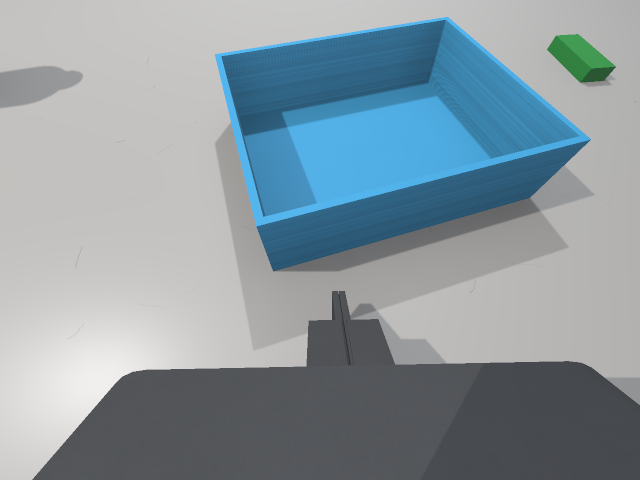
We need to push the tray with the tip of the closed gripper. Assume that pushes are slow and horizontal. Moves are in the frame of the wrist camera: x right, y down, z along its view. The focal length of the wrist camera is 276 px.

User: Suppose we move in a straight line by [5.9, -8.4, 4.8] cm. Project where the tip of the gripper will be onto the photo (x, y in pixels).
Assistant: [420, 167]

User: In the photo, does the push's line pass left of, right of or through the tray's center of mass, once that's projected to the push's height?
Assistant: Right of it

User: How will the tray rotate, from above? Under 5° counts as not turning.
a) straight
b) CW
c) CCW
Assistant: c
